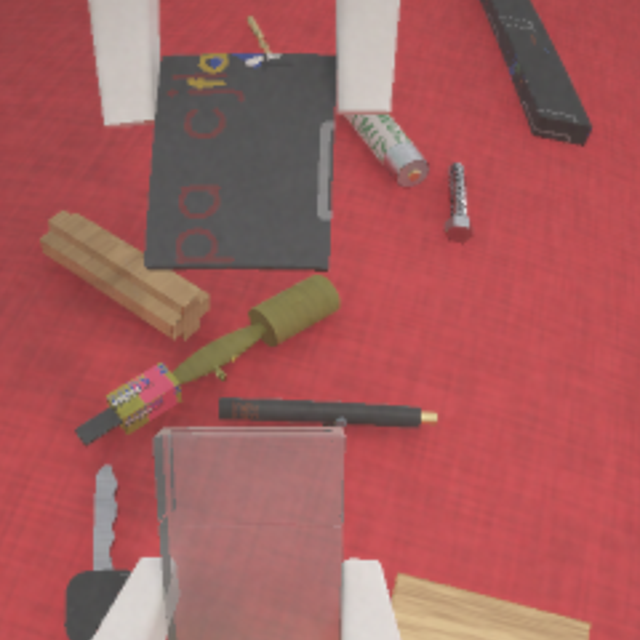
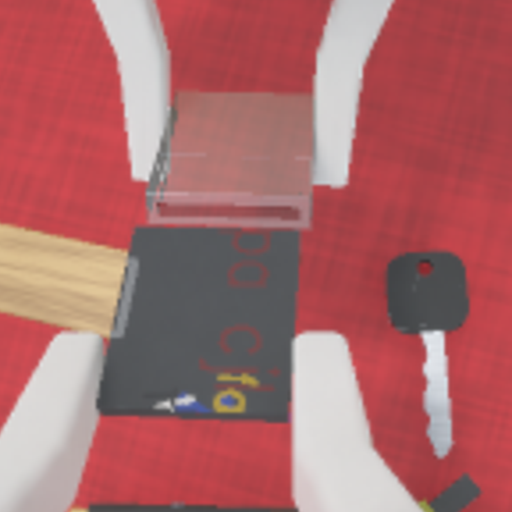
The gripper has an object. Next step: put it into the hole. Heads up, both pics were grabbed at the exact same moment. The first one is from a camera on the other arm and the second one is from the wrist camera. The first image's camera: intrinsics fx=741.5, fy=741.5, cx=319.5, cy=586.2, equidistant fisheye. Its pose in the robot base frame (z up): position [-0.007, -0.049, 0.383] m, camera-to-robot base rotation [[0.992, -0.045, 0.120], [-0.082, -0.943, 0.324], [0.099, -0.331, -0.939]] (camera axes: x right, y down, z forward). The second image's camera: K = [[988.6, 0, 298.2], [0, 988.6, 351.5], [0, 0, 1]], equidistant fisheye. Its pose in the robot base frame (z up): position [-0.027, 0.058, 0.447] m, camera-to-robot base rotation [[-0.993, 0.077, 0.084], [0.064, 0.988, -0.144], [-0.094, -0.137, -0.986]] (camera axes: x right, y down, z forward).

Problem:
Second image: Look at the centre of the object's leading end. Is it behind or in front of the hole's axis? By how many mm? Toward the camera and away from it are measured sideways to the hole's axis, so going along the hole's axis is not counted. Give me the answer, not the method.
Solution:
10.9 mm in front
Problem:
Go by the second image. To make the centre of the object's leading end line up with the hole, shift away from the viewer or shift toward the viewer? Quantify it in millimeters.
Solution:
10.9 mm away
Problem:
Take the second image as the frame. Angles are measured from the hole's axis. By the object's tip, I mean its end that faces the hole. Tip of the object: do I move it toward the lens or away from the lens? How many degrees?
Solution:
Away from the lens, 13°
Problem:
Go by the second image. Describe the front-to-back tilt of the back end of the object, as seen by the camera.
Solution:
Leaning away from the camera
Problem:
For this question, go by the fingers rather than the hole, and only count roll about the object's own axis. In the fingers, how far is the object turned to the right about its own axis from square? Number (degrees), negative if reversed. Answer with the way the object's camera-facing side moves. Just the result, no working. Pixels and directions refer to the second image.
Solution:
-1
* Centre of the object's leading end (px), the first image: (236, 268)
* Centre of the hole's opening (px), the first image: (249, 430)
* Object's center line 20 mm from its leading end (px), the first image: (243, 129)
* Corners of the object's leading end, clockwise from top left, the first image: (143, 267), (329, 268), (329, 272), (147, 271)
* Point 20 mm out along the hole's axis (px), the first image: (248, 297)
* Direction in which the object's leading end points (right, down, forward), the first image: [-0.03, 0.98, 0.20]
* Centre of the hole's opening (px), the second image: (228, 211)
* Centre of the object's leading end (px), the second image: (217, 232)
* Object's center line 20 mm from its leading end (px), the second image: (202, 339)
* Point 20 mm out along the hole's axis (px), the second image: (218, 278)
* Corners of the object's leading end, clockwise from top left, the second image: (134, 225), (301, 229), (301, 239), (136, 235)
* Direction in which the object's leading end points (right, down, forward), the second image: [0.05, -0.78, 0.62]
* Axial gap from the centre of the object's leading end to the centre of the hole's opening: 24.1 mm
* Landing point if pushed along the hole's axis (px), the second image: (230, 154)
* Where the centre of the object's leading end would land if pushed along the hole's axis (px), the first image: (239, 446)
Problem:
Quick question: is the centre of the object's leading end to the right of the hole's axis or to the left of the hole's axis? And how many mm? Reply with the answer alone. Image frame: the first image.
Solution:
1.6 mm left
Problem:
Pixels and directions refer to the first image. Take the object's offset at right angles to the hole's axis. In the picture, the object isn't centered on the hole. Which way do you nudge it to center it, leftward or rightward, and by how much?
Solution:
Rightward, 1.6 mm
